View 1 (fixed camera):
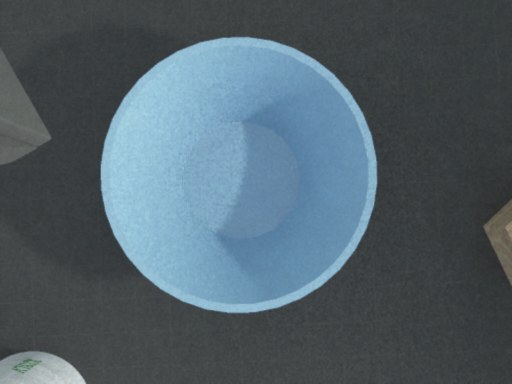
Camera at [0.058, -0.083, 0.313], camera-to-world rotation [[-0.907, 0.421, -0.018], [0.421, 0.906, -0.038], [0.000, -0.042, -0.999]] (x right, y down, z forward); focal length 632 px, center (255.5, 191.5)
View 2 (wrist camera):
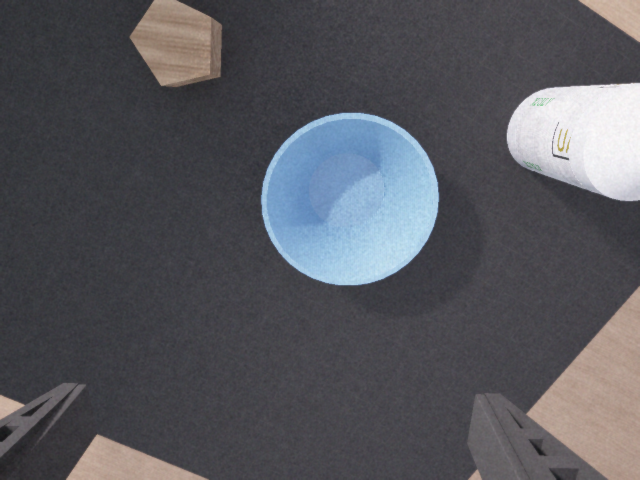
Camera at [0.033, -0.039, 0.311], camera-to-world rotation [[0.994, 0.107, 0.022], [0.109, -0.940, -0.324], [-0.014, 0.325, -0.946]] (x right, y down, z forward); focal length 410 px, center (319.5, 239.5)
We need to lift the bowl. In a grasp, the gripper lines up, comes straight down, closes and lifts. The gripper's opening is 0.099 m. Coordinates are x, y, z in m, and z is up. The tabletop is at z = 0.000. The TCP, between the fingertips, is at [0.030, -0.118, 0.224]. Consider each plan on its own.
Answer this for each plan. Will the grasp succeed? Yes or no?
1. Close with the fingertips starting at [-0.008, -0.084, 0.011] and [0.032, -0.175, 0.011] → No
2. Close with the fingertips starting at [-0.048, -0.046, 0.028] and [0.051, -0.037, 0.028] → No
